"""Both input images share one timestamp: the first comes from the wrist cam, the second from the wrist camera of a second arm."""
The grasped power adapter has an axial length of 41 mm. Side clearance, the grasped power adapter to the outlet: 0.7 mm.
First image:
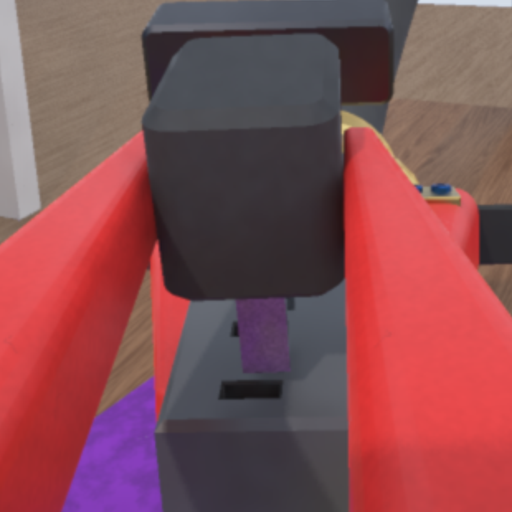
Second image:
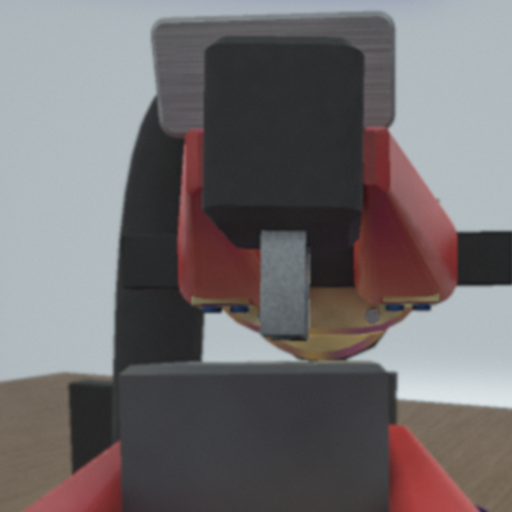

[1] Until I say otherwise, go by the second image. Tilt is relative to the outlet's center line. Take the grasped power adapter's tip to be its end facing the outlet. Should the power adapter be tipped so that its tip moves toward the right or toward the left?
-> Its tip should move toward the right.
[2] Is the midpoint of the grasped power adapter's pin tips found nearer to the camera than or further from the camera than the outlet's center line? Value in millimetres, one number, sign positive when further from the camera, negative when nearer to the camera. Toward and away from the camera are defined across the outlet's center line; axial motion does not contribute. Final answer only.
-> 0.4
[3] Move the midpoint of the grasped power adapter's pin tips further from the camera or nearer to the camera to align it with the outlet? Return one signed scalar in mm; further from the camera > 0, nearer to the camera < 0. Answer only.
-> -0.4
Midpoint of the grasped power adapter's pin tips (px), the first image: [270, 338]
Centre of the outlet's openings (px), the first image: [255, 357]
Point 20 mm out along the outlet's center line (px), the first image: [248, 234]
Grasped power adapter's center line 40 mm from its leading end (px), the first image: [248, 74]
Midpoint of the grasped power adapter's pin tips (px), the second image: [285, 339]
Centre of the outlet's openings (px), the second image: [301, 361]
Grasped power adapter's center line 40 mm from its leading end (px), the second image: [290, 77]
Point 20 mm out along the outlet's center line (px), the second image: [299, 230]
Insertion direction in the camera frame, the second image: [0.01, 1.00, 0.03]
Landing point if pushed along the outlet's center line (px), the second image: [286, 361]
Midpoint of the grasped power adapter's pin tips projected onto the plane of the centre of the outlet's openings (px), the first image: [271, 358]
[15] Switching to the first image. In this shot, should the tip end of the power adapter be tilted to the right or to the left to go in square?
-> It should be tilted to the left.
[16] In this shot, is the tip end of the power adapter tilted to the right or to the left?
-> It's tilted to the right.
